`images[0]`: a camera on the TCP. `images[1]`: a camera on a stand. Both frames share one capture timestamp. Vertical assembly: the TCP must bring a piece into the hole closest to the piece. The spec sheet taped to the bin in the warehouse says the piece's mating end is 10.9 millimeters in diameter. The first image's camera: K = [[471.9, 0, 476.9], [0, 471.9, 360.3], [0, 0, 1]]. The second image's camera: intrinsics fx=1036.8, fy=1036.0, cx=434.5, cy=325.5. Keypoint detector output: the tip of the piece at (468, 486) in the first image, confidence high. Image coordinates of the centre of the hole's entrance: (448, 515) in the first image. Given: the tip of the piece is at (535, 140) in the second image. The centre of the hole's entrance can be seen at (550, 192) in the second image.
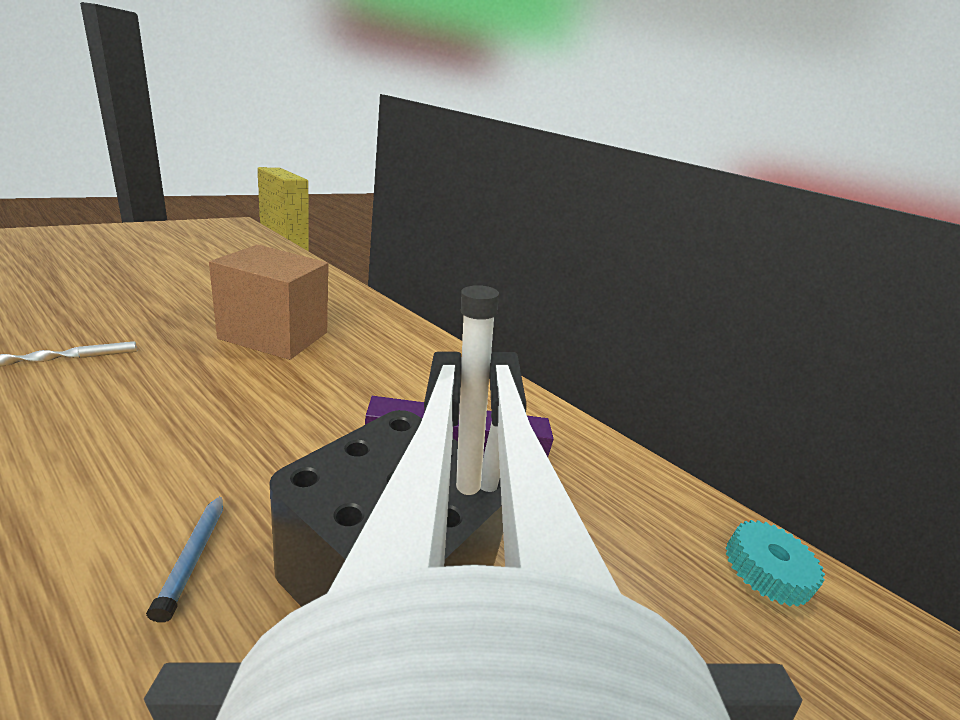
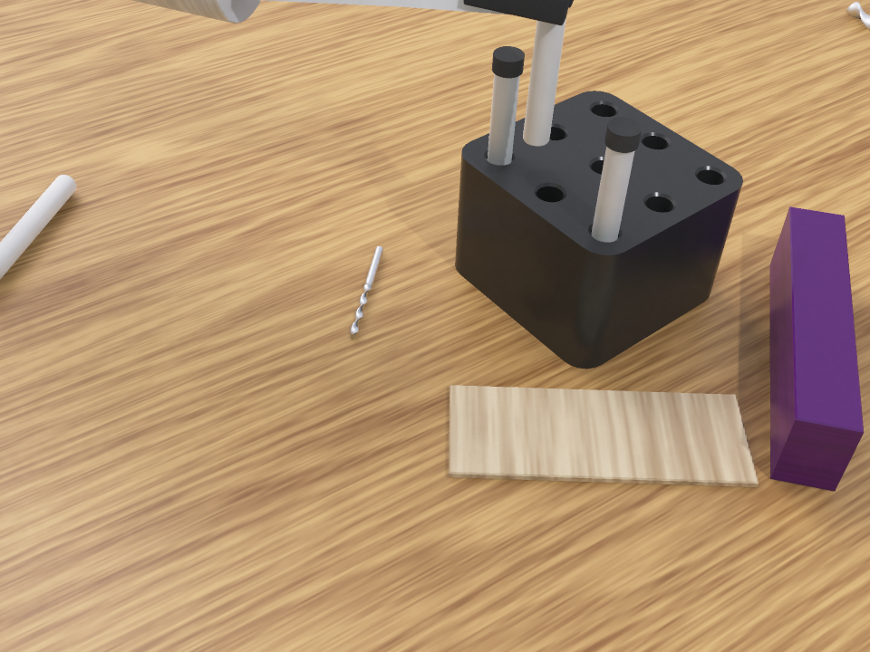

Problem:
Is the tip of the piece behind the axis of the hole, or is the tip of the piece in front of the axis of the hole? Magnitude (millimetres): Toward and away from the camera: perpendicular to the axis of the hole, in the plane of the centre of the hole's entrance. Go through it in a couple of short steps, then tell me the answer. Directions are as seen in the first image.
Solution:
The first image: tip at (468, 486), hole at (448, 515)
The second image: tip at (535, 140), hole at (550, 192)
Let g be the gap along the axis, d the offset away from the first image's camera, and s the offset to the right in the first image
s ≈ 6.2 mm
In the first image it looks 13.6 mm out along the axis: 0.68 g + 0.73 d - 0.01 s = 13.6
In the second image it looks 20.1 mm out along the axis: 0.81 g - 0.12 d - 0.58 s = 20.1
Solving: g = 28.1 mm, d = -7.5 mm
So: In front, 7.5 mm

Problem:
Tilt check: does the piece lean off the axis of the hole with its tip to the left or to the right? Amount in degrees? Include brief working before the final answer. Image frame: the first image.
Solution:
Tip at (468, 486)
50 mm back along its center line: (474, 392)
If it were straight, that would be at (489, 393)
The difference has a component of 14.8 px to the left
At about 2.56 px/mm, that's 14.8 / 2.56 = 5.8 mm
Its rear end leans asin(5.8 / 50) = 7° that way, so its tip points to the right
So: Right, 7°

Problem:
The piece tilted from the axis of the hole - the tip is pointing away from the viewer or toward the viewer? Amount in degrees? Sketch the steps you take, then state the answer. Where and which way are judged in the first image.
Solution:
If it were straight, the piece would be seen about 46° from end-on
It's seen about 46° from end-on
Its rear end leans 46 - 46 = 0°
So: 0°
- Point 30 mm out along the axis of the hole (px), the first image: (457, 469)
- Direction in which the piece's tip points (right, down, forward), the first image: [-0.05, 0.87, 0.49]
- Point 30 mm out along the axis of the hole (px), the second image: (558, 133)
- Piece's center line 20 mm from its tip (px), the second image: (541, 95)
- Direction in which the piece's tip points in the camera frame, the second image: [-0.06, 0.79, 0.61]
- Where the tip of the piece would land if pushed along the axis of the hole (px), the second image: (529, 196)
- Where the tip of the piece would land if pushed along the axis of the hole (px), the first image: (458, 530)

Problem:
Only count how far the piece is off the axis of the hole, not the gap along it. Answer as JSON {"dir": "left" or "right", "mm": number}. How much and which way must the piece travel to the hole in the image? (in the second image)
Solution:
{"dir": "right", "mm": 8.7}

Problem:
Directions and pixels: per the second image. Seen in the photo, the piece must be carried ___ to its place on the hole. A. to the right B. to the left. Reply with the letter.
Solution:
A
